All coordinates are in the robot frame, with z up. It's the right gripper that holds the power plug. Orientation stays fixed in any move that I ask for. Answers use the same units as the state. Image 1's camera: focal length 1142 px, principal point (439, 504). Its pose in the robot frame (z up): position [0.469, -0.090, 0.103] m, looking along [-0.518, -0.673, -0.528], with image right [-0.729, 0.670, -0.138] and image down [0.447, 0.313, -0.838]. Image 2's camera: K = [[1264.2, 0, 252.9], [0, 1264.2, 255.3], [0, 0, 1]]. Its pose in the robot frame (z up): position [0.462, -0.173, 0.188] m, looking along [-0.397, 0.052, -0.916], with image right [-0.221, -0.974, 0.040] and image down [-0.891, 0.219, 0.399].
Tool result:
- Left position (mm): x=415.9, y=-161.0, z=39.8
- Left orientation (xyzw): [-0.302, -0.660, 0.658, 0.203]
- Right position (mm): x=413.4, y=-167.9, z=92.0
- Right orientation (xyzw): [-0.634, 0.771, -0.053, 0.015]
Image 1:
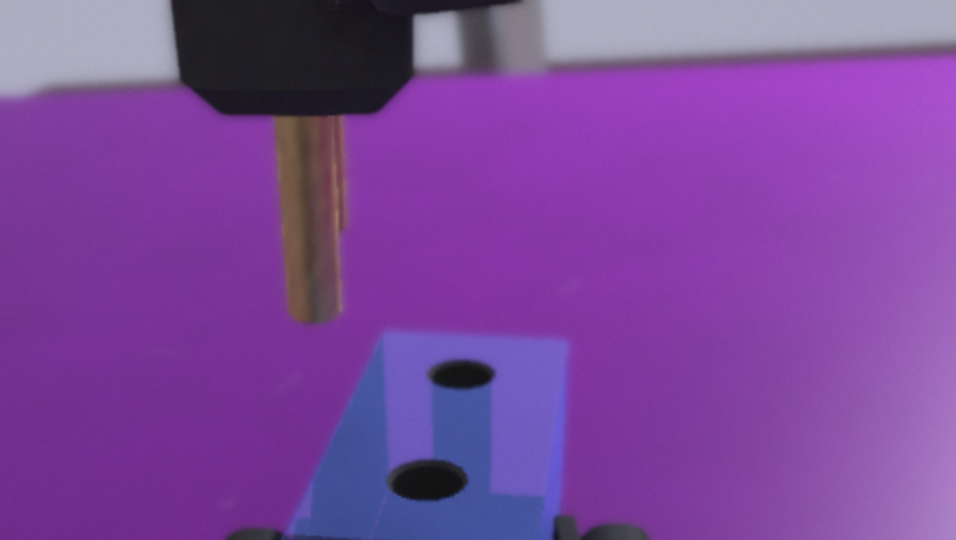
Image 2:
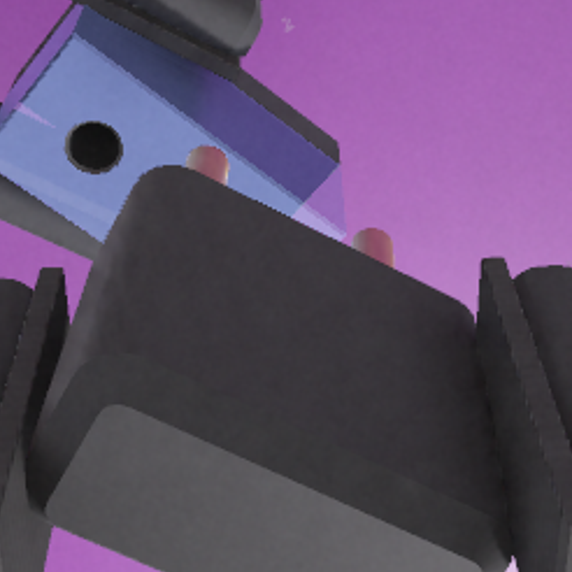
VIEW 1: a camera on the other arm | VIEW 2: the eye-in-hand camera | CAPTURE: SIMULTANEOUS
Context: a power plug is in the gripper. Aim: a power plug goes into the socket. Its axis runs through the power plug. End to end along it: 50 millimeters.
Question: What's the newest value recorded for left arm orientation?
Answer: [-0.302, -0.660, 0.658, 0.203]
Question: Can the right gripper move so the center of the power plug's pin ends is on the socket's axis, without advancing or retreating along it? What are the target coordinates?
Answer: x=412.2, y=-153.3, z=90.7
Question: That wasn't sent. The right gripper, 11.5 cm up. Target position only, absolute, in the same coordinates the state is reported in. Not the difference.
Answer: x=413.4, y=-167.9, z=207.0
